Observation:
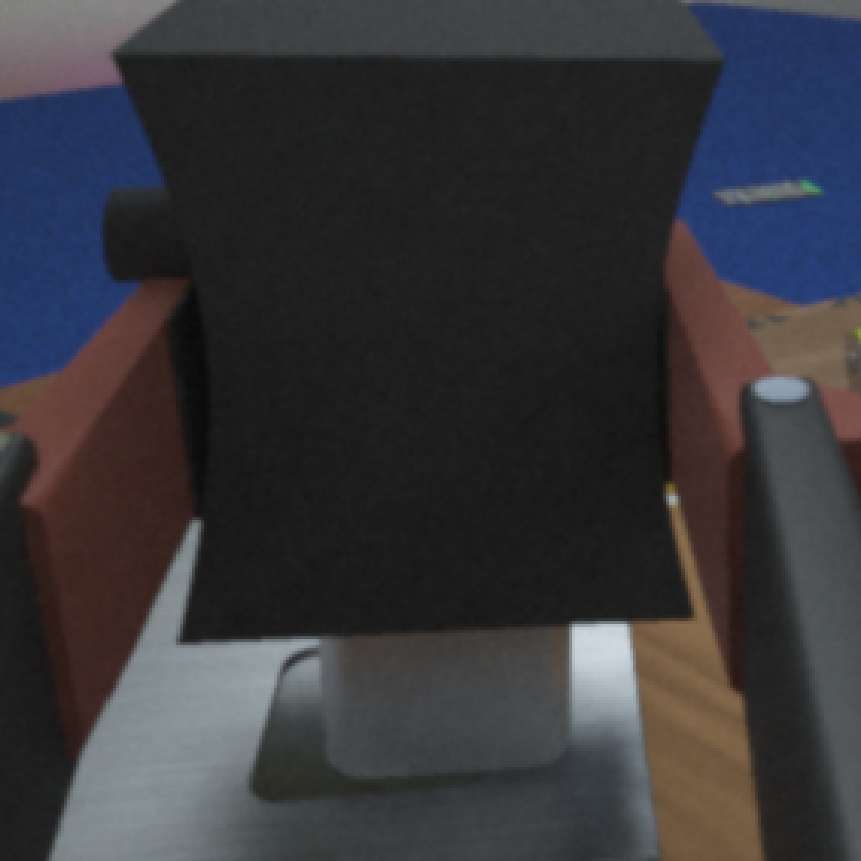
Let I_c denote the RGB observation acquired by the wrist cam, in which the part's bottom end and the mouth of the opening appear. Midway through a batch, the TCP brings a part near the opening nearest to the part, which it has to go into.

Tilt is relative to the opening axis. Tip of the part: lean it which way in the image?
Right
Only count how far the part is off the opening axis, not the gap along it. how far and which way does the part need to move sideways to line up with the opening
9 mm left
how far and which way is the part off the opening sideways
9 mm right
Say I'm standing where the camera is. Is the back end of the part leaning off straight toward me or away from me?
Toward
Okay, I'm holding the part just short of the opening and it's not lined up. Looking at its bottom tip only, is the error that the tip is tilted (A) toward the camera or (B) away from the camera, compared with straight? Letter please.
B
